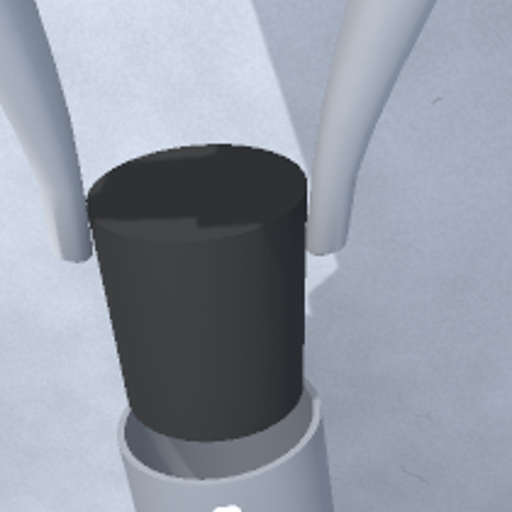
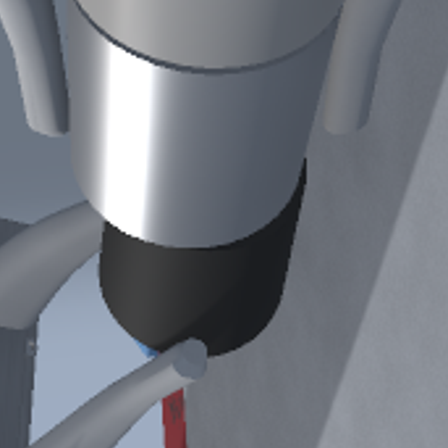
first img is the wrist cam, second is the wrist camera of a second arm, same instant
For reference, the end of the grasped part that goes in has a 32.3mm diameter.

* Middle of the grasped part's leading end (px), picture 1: [214, 387]
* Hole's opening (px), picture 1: [217, 416]
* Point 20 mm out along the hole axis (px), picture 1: [199, 319]
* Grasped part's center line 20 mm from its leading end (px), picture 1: [205, 287]
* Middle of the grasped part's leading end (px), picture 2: [209, 163]
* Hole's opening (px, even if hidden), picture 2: [186, 149]
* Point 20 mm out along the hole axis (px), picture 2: [178, 220]
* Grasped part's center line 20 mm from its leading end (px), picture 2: [199, 225]
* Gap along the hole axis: 3.6 mm
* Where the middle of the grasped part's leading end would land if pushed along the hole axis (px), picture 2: [211, 149]
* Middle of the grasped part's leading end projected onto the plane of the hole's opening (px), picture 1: [218, 403]
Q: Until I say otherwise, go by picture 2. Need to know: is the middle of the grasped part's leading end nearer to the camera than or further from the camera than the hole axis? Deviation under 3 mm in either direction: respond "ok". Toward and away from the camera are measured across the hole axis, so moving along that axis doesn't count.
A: ok
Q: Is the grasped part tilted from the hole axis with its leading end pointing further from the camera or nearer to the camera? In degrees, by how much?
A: Nearer, 4 degrees
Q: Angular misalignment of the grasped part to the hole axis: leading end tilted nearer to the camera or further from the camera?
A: Nearer
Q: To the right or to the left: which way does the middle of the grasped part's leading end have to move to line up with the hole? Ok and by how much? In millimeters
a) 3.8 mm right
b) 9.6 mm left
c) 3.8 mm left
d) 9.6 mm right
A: c
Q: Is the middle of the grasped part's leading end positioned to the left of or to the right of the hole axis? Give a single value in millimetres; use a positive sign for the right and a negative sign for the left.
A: 3.8
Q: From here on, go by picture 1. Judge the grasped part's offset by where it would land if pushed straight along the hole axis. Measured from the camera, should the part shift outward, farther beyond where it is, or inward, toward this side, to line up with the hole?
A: Inward
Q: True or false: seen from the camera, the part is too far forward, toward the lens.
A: False
